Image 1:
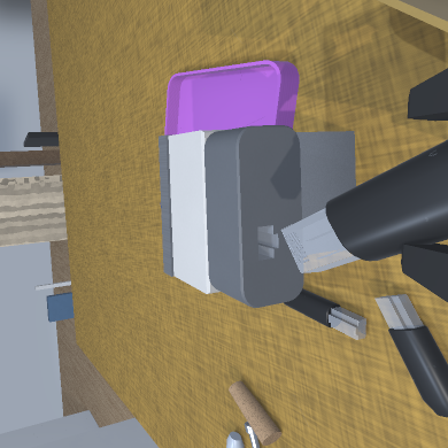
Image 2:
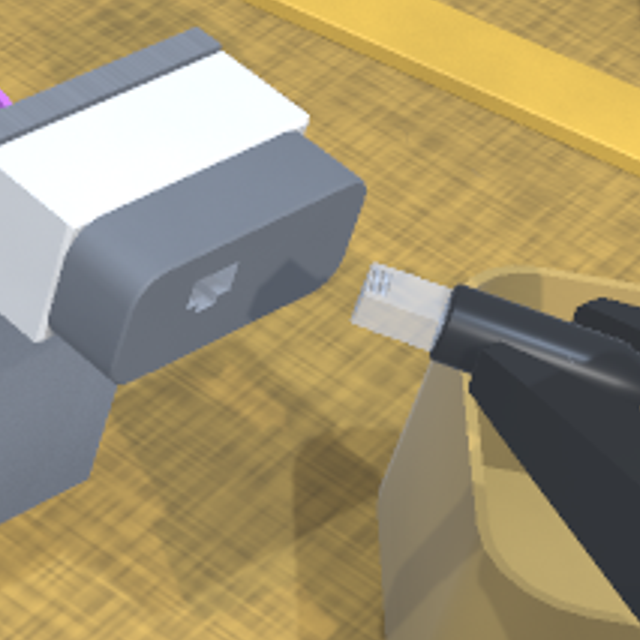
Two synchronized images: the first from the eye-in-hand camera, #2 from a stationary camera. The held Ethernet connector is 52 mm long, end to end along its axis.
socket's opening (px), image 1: [265, 242]
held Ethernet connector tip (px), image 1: [299, 250]
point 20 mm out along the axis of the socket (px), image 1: [321, 257]
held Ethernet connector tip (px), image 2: [362, 292]
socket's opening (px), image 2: [212, 285]
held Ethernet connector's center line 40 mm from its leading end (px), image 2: [578, 369]
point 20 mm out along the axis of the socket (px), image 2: [289, 347]
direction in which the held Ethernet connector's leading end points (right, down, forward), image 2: [-0.92, -0.35, 0.18]
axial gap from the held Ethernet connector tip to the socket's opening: 27.0 mm
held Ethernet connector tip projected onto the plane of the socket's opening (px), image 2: [255, 209]
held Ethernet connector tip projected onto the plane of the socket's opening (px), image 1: [227, 232]

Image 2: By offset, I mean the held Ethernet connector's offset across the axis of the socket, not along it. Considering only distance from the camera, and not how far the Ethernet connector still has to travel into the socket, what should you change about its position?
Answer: Move it farther from the camera

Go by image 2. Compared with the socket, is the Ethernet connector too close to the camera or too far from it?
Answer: Too close

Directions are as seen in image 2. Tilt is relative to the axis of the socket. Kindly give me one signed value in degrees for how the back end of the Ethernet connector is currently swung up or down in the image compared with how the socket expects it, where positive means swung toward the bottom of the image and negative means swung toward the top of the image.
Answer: -18.8°

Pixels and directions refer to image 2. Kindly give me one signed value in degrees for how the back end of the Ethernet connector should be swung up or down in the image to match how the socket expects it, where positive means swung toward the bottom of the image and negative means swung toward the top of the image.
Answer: +18.8°

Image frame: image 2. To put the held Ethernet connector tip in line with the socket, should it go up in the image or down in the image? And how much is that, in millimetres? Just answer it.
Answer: down, 16.0 mm

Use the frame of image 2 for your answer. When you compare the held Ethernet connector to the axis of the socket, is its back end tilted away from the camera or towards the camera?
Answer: away

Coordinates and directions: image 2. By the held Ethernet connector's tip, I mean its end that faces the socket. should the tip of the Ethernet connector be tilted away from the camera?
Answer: yes

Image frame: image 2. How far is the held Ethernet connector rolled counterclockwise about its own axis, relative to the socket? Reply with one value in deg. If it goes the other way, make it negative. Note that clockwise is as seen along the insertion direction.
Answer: -4.7
